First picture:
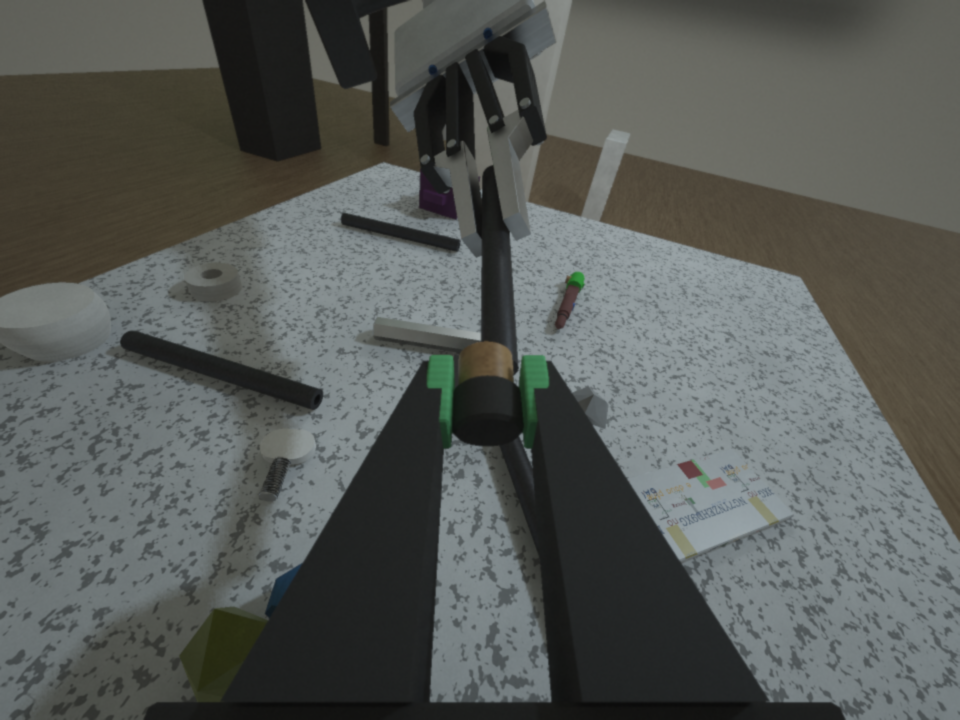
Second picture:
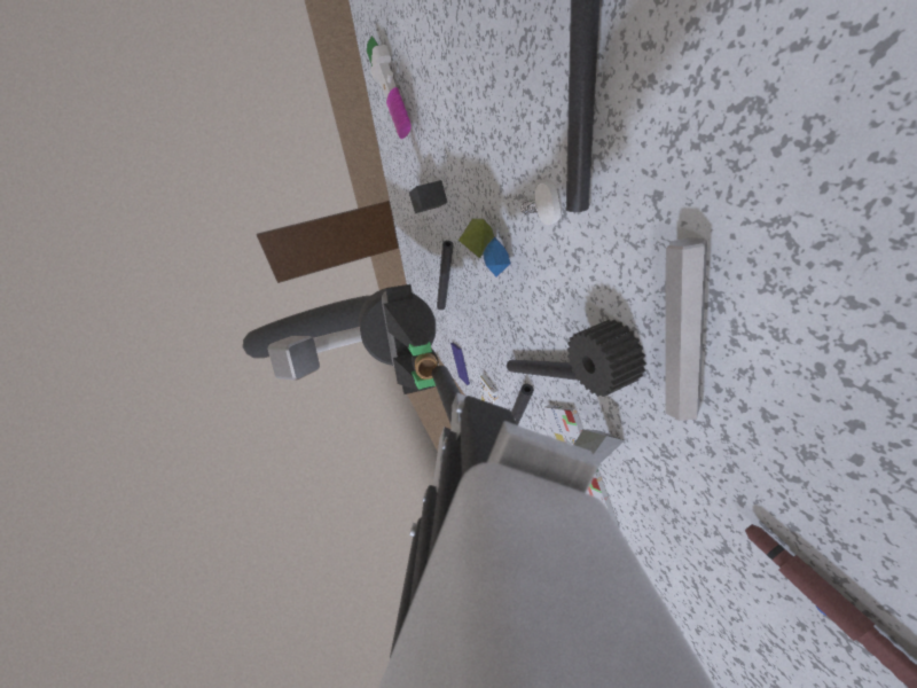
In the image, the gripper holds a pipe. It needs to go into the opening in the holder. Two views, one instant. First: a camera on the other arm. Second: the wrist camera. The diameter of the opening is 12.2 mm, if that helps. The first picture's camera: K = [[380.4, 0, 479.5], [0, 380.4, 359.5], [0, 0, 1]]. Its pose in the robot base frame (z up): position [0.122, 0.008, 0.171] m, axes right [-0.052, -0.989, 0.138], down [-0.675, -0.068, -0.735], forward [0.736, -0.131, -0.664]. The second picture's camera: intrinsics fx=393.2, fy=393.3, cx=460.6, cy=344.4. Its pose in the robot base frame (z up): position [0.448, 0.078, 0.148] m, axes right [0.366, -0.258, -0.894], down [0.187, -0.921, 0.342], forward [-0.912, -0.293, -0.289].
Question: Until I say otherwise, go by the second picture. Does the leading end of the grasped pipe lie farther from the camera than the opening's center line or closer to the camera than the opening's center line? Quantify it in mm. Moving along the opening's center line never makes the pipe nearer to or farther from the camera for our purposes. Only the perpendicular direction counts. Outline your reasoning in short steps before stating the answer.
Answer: The second picture: tip at (440, 373), opening at (427, 368)
The first picture: tip at (499, 368), opening at (485, 357)
Let g be the gap along the axis, d the offset away from the second picture's camera, and s the offset to the right in the second picture
s ≈ 7.1 mm
In the second picture it looks 5.7 mm out along the axis: 0.32 g + 0.95 d - 0.04 s = 5.7
In the first picture it looks -3.7 mm out along the axis: 0.81 g - 0.13 d - 0.58 s = -3.7
Solving: g = 1.4 mm, d = 5.8 mm
Final answer: Farther, 5.8 mm

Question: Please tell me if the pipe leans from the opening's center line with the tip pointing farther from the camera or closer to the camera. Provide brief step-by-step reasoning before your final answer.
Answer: Tip at (440, 373)
30 mm back along its center line: (448, 390)
If it were straight, that would be at (446, 389)
The difference has a component of 1.6 px farther from the camera
At about 1.55 px/mm, that's 1.6 / 1.55 = 1.0 mm
Its rear end leans asin(1.0 / 30) = 2° that way, so its tip points closer to the camera
Final answer: Closer

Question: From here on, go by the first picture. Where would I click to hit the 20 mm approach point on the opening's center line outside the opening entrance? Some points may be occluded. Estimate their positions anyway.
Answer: (483, 307)

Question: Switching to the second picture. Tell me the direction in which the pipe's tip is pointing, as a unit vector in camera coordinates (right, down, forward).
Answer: [-0.20, -0.28, 0.94]

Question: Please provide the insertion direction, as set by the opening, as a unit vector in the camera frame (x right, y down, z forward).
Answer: [-0.18, -0.25, 0.95]

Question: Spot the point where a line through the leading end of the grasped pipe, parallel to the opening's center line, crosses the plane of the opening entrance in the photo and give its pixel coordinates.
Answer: (440, 372)

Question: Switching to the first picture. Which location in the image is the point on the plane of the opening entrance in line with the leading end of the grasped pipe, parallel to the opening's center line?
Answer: (499, 372)

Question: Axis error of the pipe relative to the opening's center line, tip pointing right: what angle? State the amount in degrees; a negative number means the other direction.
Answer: -2
